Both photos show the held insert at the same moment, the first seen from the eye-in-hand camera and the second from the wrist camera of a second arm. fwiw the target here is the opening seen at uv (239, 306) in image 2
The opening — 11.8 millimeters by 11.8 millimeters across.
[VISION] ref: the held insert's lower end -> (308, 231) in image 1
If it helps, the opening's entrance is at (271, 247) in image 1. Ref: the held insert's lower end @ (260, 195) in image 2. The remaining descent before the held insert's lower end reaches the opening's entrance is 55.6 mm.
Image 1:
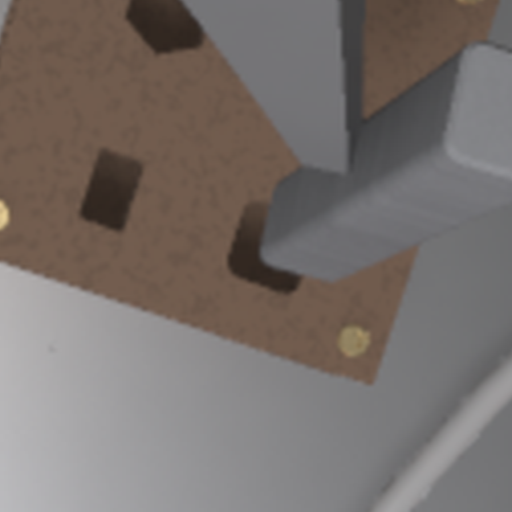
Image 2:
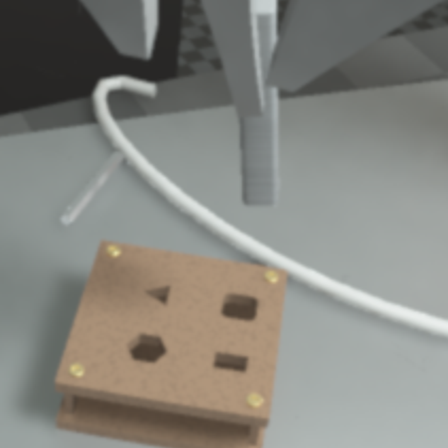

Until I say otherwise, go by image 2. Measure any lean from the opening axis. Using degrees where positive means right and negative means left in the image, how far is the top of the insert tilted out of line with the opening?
-8°
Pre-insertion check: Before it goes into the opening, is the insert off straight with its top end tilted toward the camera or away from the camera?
Its top end is tilted 2° toward the camera.
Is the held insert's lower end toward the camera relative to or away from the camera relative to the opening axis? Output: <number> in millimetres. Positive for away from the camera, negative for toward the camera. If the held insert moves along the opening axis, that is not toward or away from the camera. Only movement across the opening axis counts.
-9.1
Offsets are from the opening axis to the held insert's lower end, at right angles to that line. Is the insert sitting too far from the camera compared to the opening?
No
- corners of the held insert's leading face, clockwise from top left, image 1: (278, 181), (353, 203), (337, 280), (261, 259)
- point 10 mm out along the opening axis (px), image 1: (288, 247)
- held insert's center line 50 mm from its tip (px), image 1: (455, 146)
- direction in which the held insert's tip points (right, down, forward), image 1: [-0.31, 0.03, 0.95]
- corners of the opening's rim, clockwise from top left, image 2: (224, 291), (259, 297), (255, 322), (220, 316)
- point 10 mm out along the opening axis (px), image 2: (243, 285)
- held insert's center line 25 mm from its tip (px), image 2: (259, 125)
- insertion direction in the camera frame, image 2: [-0.07, 0.76, 0.65]
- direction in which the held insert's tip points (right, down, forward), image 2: [0.07, 0.75, 0.66]
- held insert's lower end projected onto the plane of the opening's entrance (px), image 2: (239, 327)
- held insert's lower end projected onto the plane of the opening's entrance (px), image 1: (212, 233)
